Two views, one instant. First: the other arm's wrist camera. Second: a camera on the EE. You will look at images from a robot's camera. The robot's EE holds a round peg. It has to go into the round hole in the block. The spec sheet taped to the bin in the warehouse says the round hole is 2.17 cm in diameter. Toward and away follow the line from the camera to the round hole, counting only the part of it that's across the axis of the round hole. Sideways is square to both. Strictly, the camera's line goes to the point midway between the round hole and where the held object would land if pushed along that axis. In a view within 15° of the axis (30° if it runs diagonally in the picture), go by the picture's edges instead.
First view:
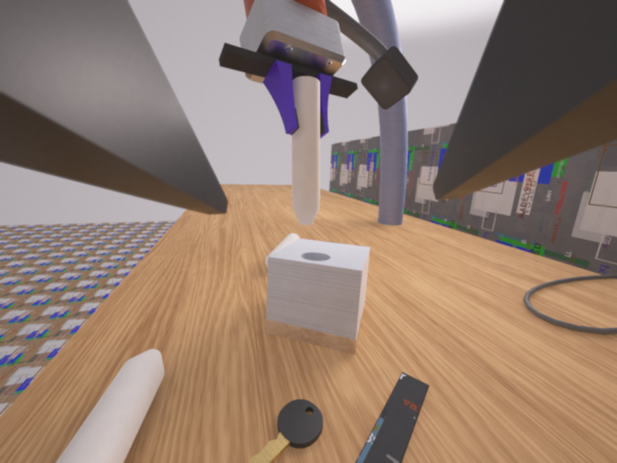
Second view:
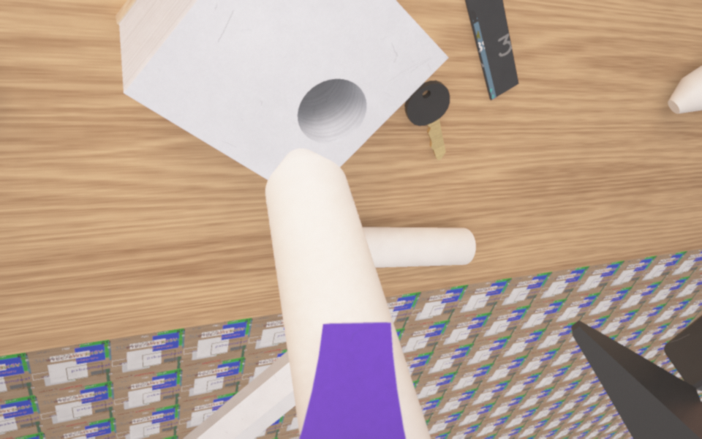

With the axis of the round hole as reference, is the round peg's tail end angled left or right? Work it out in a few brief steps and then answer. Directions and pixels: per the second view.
Tip at (300, 162)
50 mm back along its center line: (333, 303)
If it were straight, that would be at (361, 297)
The difference has a component of 27.1 px left
At about 4.9 px/mm, that's 27.1 / 4.9 = 5.5 mm
Its tail end leans asin(5.5 / 50) = 6° that way, so its tip points right
Answer: left

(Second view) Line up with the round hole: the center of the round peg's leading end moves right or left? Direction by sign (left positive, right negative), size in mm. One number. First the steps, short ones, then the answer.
Tip at (300, 162), round hole at (332, 112)
Gap along the axis ≈ 20.5 mm
Pushed straight in, it lands at (282, 123)
Its miss has a component of 49.3 px left
Scale that way ≈ 3.38 px/mm
Offset = 49.3 / 3.38 = 14.6 mm
Answer: -14.6

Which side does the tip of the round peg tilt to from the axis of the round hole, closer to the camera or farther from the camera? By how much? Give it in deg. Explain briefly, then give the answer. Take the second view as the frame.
Tip at (300, 162)
50 mm back along its center line: (333, 303)
If it were straight, that would be at (361, 297)
The difference has a component of 7.0 px closer to the camera
At about 3.09 px/mm, that's 7.0 / 3.09 = 2.3 mm
Its tail end leans asin(2.3 / 50) = 3° that way, so its tip points farther from the camera
Answer: 3 degrees farther
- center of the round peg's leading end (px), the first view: (305, 224)
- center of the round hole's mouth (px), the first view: (315, 256)
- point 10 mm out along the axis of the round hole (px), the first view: (316, 242)
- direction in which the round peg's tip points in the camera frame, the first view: [0.00, 1.00, 0.06]
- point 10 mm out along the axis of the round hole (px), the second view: (342, 129)
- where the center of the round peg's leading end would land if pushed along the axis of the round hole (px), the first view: (304, 251)
